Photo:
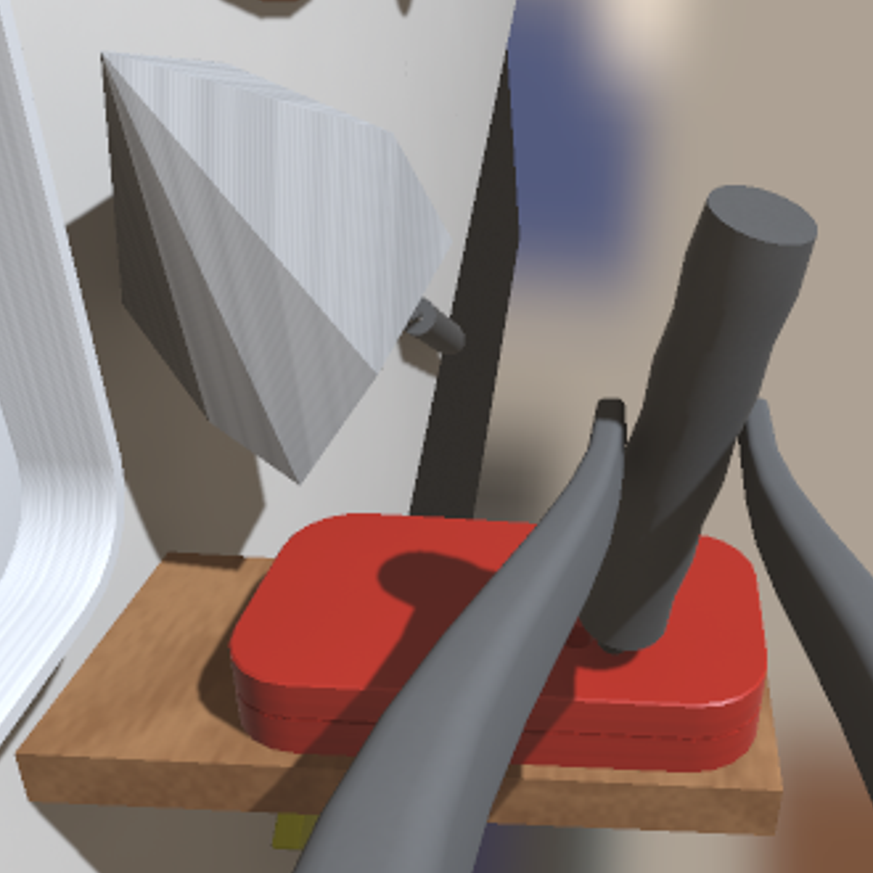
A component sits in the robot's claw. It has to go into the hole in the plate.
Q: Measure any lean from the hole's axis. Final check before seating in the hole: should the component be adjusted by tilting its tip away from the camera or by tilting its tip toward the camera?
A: It should be adjusted by tilting its tip 11° toward the camera.
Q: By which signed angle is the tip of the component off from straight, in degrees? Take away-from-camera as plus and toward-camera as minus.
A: +11°
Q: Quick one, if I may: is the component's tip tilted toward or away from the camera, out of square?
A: Away
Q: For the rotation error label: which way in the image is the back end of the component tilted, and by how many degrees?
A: Right, 10°
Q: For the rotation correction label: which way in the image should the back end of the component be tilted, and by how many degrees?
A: Left, 10°
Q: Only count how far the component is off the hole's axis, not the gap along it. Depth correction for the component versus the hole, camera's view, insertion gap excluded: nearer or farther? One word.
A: farther
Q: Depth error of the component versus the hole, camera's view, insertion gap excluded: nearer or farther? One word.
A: nearer
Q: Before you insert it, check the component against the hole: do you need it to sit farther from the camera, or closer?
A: Farther
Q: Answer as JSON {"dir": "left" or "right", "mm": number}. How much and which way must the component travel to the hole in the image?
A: {"dir": "left", "mm": 6.1}
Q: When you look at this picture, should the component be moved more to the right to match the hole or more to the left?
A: left
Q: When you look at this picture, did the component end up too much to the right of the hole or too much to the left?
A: right
